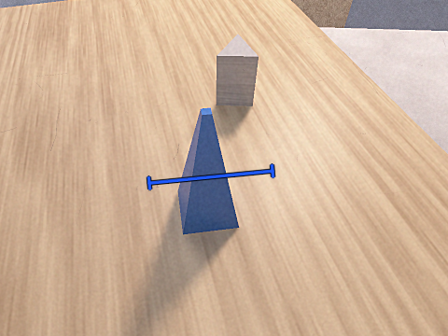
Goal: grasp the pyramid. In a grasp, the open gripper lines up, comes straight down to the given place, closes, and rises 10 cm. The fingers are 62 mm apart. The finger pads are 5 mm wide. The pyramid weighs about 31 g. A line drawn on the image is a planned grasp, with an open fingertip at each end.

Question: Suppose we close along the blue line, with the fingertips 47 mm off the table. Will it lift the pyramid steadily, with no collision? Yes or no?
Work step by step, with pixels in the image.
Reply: Open fingertips: [149, 183] and [272, 170]
Way in: clear.
Between the pads: nothing. They close 5 mm to the side of it.
Answer: No
